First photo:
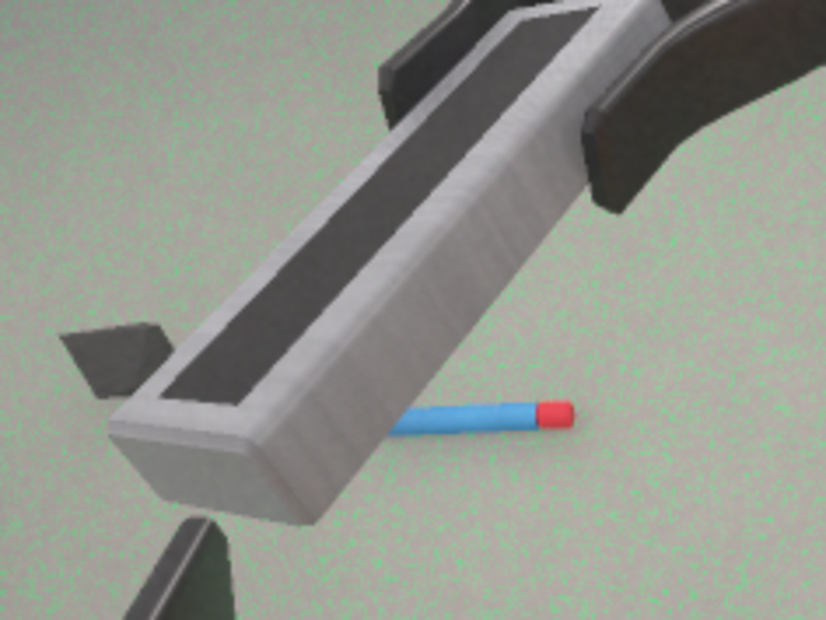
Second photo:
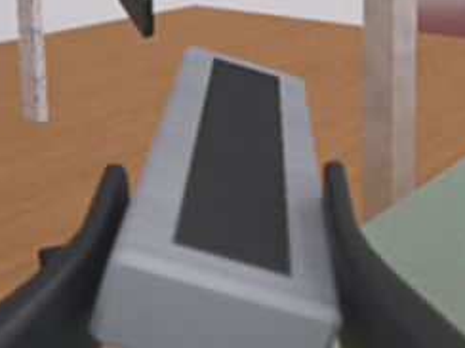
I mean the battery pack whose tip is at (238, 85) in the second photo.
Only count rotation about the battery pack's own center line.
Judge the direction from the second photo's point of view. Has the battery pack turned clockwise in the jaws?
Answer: yes
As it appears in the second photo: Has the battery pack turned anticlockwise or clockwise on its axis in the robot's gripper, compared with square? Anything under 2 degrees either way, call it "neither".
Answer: clockwise
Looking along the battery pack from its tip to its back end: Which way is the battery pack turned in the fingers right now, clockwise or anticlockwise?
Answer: anticlockwise
